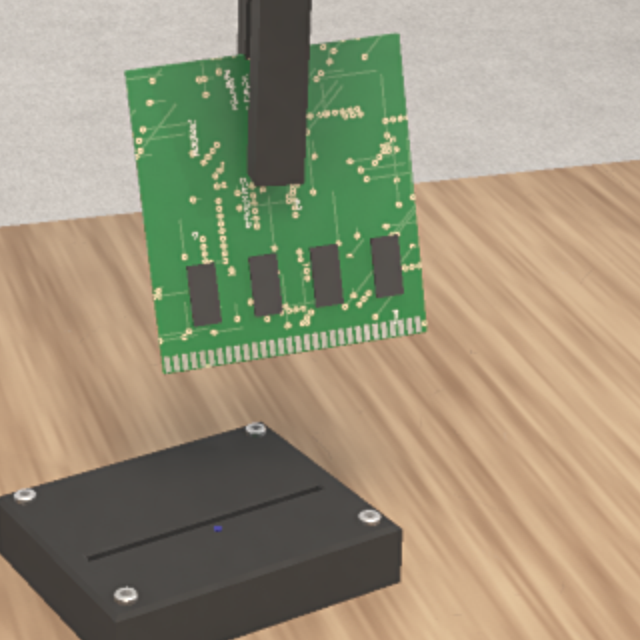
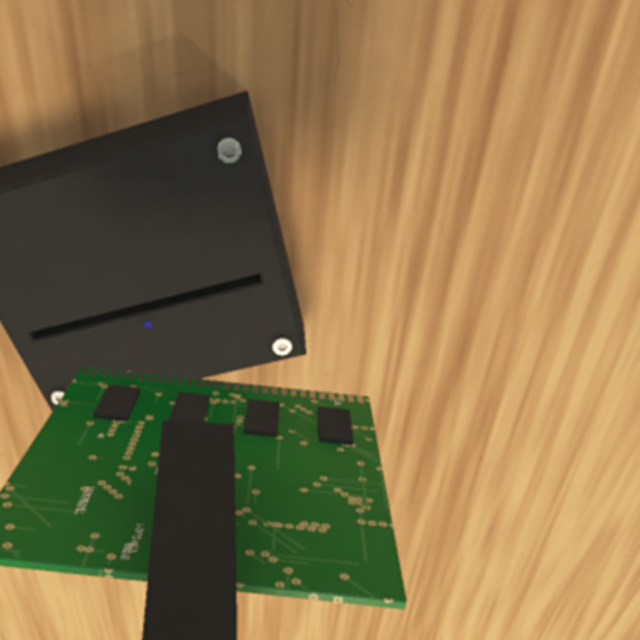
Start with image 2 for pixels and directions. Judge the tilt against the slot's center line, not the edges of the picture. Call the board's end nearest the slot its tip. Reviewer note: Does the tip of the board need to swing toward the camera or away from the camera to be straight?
The tip needs to swing 12° toward the camera.
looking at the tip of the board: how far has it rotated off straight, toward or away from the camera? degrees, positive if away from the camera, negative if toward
+12°
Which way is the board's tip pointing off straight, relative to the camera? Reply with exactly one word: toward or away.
away
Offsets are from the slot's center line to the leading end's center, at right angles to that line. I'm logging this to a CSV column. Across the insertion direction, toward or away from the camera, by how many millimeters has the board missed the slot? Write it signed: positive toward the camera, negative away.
7.8
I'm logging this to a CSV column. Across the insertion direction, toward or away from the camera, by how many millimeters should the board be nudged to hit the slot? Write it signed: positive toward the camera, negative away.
-7.8
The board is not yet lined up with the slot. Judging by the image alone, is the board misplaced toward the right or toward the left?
Toward the right
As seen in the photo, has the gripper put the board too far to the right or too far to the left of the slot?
It has put it too far to the right.
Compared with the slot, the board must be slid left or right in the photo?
Left
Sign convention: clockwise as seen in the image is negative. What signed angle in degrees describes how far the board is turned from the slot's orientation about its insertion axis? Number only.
-20
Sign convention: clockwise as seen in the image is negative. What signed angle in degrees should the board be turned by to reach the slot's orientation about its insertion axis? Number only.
20
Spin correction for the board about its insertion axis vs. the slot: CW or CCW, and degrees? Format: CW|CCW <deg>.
CCW 20
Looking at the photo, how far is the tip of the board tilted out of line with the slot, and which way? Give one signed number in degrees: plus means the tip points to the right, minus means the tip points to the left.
5°
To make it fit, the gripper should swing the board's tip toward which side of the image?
Left
